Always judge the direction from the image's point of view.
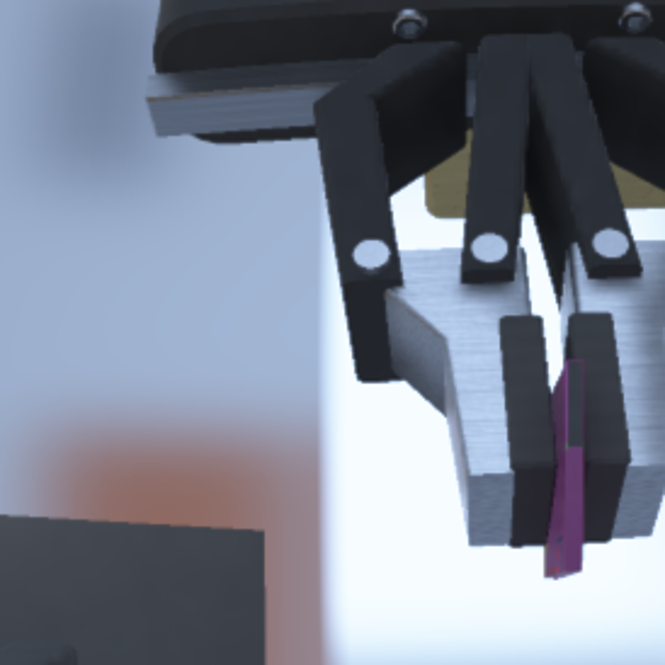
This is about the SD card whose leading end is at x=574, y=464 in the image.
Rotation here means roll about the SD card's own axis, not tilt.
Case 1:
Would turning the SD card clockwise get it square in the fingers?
No
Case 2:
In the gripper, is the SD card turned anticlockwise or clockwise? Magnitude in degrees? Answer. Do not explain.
Clockwise, 4.0 degrees
